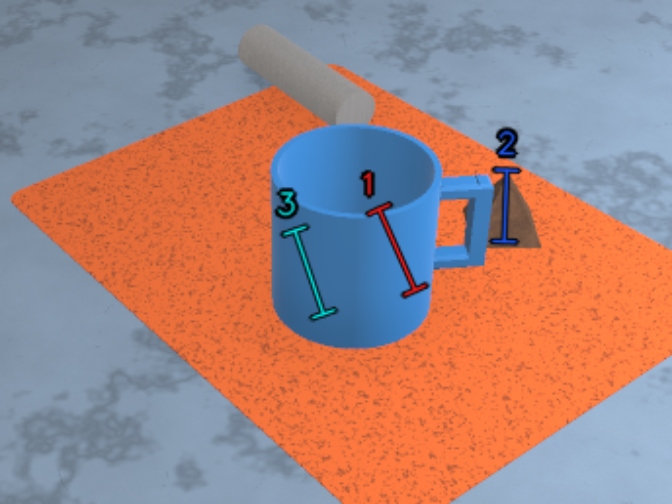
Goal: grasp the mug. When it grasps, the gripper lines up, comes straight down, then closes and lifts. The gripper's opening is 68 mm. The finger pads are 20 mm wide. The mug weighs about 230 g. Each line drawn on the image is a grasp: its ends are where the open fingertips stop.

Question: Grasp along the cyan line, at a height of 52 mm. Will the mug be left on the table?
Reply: Yes.
